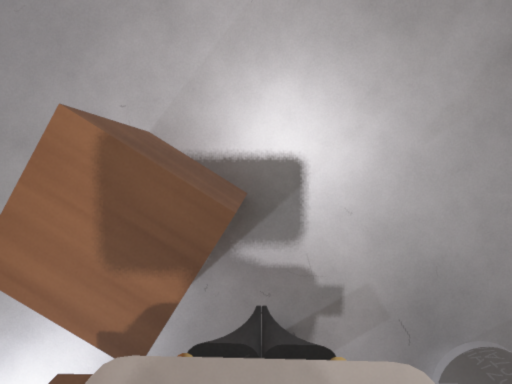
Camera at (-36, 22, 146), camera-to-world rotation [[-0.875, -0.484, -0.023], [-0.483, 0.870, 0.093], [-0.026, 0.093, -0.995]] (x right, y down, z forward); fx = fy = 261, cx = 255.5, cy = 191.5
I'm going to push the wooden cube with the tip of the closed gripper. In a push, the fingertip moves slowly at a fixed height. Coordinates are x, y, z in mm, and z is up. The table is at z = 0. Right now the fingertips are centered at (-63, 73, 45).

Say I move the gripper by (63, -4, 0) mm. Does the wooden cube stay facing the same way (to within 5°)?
Yes.
